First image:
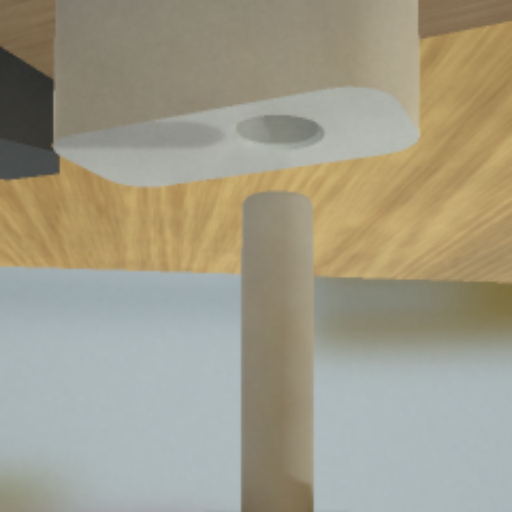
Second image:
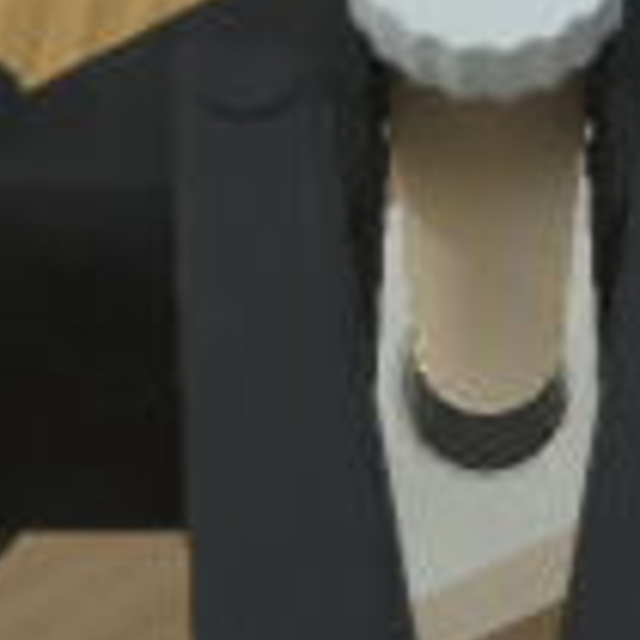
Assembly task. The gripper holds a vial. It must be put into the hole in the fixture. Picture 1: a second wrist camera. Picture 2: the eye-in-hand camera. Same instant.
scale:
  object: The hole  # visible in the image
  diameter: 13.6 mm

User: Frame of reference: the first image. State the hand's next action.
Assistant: It's lined up and straight, so slide it straight in.
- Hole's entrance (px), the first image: (277, 133)
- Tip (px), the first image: (277, 200)
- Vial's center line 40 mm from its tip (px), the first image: (277, 449)
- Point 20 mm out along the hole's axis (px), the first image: (277, 256)
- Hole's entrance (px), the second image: (486, 379)
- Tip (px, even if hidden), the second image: (487, 337)
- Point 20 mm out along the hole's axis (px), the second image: (487, 316)
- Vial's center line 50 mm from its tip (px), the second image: (487, 126)
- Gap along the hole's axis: 10.7 mm
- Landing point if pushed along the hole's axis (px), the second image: (487, 370)
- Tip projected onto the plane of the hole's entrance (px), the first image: (277, 135)

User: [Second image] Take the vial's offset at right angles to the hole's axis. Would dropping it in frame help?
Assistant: Yes

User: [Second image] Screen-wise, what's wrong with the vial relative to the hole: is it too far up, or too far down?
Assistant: It's too far up on the screen.
